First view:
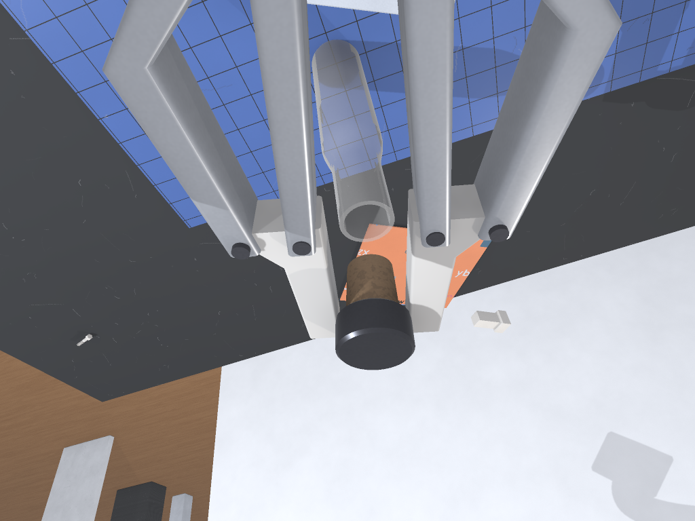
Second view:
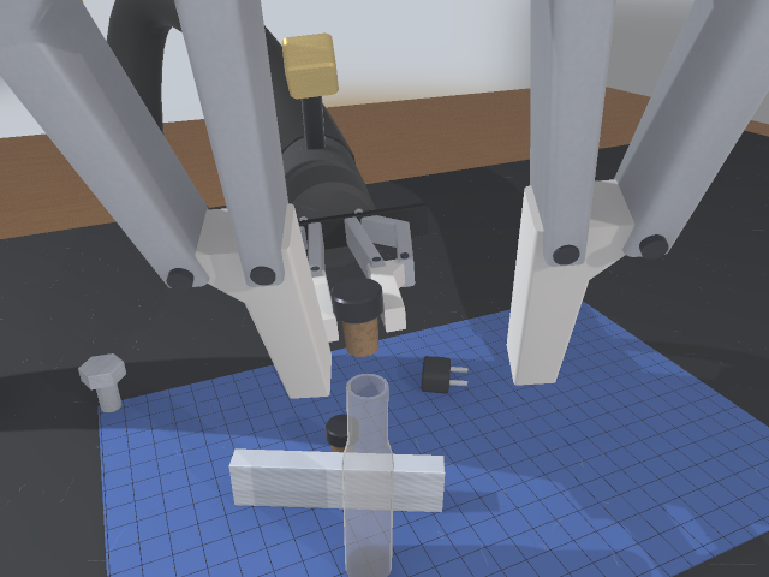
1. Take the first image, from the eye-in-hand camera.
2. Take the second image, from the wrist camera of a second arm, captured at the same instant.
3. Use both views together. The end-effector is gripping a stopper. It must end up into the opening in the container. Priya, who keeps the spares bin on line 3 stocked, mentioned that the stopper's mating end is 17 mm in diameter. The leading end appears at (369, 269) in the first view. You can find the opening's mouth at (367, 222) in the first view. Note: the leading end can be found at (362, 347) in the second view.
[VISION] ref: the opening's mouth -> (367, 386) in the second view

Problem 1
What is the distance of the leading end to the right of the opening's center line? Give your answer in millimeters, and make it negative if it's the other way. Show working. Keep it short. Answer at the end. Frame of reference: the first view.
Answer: Leading end at (369, 269), opening at (367, 222)
Gap along the axis ≈ 23.4 mm
Pushed straight in, it lands at (361, 223)
Its miss has a component of 5.7 px left
Scale that way ≈ 2.64 px/mm
Offset = 5.7 / 2.64 = 2.2 mm
Final answer: -2.2
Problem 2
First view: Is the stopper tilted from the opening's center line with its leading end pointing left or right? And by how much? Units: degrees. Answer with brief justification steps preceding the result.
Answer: Leading end at (369, 269)
30 mm back along its center line: (375, 345)
If it were straight, that would be at (383, 344)
The difference has a component of 8.7 px left
At about 3.34 px/mm, that's 8.7 / 3.34 = 2.6 mm
Its back end leans asin(2.6 / 30) = 5° that way, so its leading end points right
Final answer: 5° right
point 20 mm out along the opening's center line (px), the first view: (374, 261)
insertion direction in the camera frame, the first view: [-0.10, -0.74, 0.67]
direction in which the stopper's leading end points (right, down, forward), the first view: [-0.02, -0.75, 0.66]
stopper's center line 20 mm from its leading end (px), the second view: (358, 312)
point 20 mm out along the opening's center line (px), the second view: (367, 352)
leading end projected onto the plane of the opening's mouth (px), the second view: (363, 386)
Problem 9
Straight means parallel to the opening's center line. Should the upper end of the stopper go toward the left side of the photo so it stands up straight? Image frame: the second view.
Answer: No
